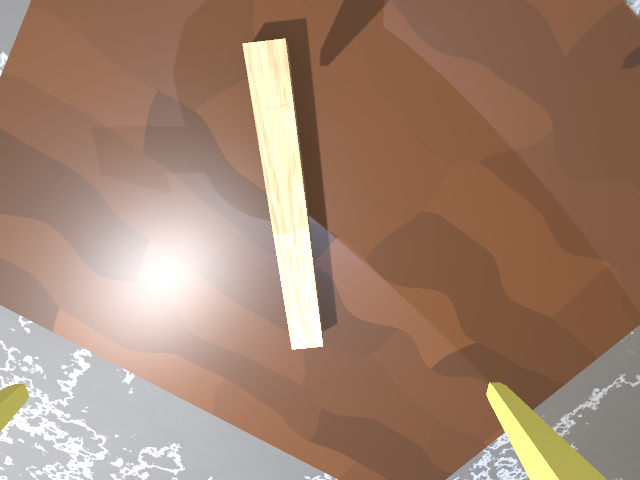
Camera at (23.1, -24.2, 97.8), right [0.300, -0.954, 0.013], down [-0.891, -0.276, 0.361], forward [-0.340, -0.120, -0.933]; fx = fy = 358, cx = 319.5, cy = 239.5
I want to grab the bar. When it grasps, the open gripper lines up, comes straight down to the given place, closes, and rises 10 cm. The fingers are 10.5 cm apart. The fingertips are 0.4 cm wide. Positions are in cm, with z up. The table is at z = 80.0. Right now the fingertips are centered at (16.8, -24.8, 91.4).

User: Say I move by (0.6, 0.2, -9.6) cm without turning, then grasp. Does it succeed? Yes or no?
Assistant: No

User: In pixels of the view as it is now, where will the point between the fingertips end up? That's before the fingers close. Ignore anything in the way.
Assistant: (287, 226)

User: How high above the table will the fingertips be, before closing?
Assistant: 1.8 cm

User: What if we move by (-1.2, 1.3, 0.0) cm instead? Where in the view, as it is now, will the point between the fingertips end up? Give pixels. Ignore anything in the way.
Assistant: (192, 414)

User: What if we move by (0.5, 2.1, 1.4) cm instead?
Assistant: (143, 402)
